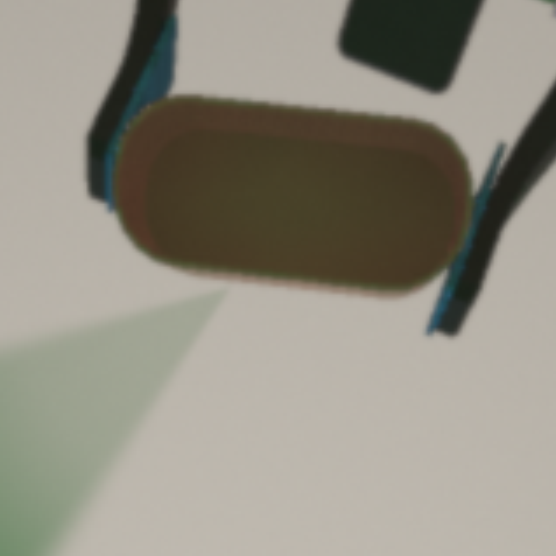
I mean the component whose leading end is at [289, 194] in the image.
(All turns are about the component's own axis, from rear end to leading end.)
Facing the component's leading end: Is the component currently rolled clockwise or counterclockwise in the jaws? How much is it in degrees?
counterclockwise, 13 degrees
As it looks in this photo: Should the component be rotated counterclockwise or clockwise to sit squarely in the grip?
clockwise
